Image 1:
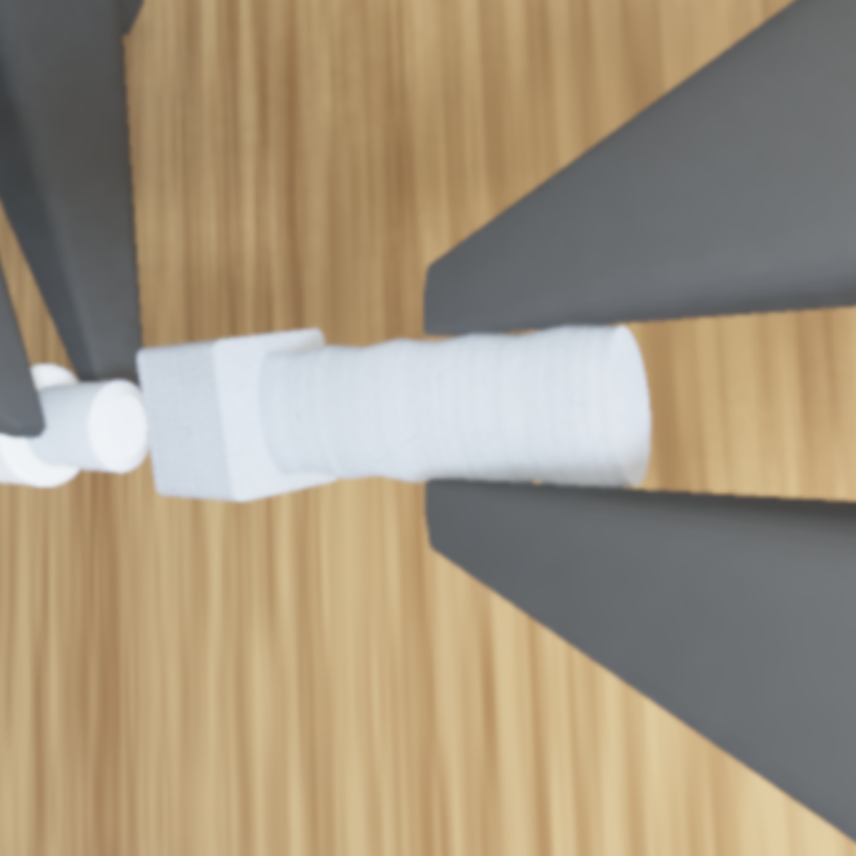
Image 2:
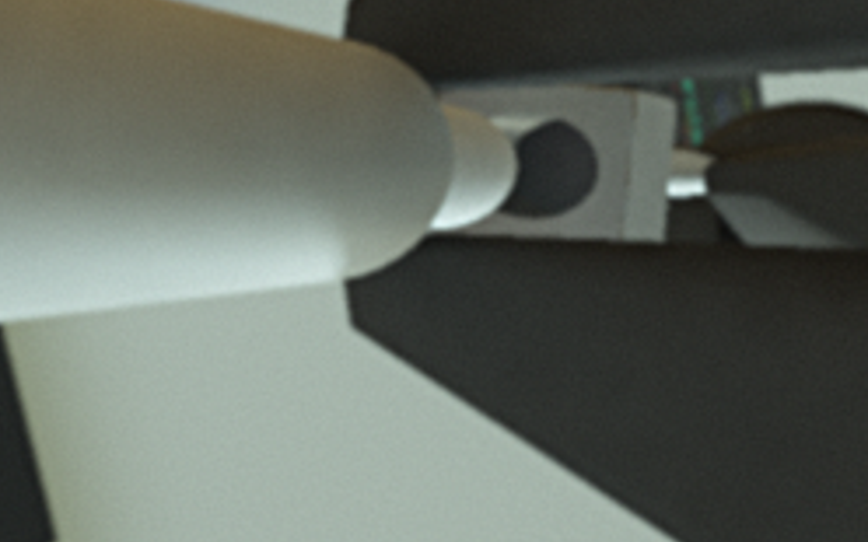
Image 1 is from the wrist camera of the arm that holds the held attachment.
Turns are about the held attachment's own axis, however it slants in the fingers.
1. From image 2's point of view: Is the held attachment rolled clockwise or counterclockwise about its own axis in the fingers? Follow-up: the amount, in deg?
7.8° clockwise
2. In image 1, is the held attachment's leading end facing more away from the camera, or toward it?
away
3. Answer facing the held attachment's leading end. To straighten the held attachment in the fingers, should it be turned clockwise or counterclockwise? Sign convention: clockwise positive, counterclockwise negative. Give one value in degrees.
-7.8
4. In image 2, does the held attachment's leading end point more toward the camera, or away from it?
toward
